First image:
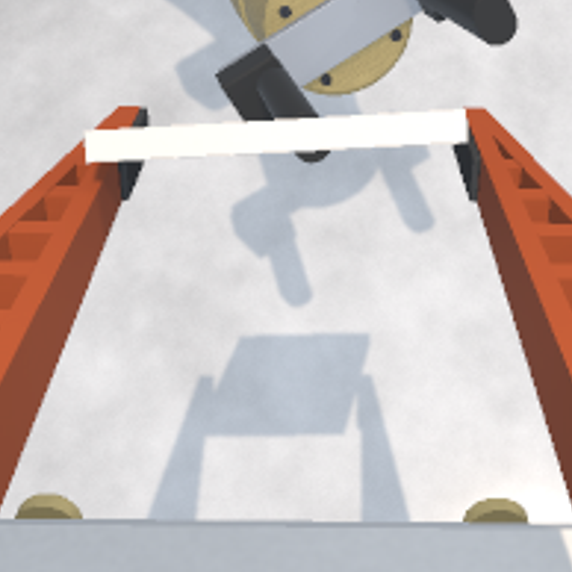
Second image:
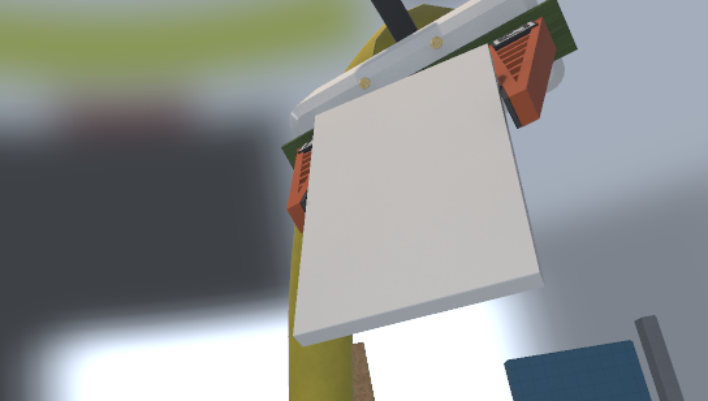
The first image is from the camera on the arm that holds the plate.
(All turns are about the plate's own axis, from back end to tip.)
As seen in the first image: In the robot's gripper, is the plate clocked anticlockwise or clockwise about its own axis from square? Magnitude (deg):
3 deg anticlockwise

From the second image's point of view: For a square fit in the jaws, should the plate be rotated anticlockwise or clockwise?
anticlockwise

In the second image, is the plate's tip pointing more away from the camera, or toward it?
toward

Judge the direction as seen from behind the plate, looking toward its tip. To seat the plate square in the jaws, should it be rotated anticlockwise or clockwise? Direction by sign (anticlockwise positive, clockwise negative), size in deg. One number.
-3

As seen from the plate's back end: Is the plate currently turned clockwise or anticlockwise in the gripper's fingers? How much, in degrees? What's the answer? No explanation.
3 deg anticlockwise
